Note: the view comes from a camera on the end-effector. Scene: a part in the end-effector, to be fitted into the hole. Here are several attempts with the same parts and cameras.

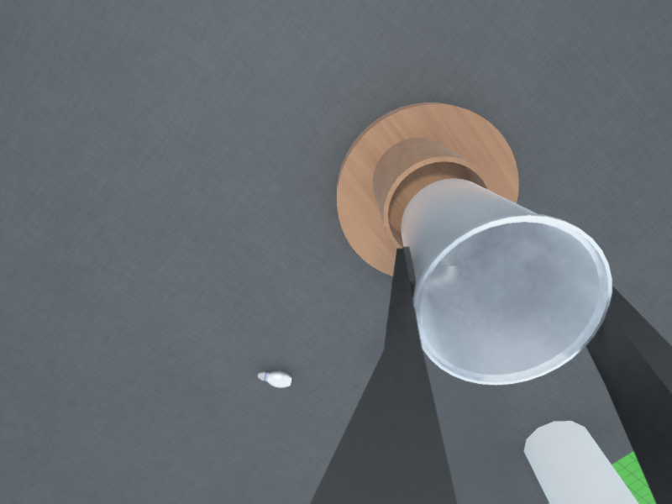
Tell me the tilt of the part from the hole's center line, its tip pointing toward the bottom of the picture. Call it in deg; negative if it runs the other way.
0
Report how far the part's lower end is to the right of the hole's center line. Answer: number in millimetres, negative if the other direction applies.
0.0
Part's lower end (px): (448, 225)
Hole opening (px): (439, 212)
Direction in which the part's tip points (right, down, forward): [0.00, -0.40, 0.92]

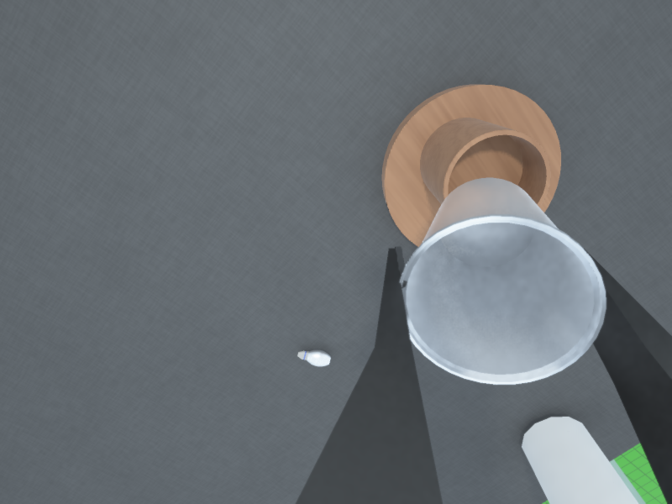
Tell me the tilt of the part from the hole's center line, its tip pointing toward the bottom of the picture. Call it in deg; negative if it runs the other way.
-1
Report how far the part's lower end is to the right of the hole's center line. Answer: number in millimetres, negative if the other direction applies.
-17.0
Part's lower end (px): (485, 224)
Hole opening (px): (496, 185)
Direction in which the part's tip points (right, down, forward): [0.29, -0.40, 0.87]
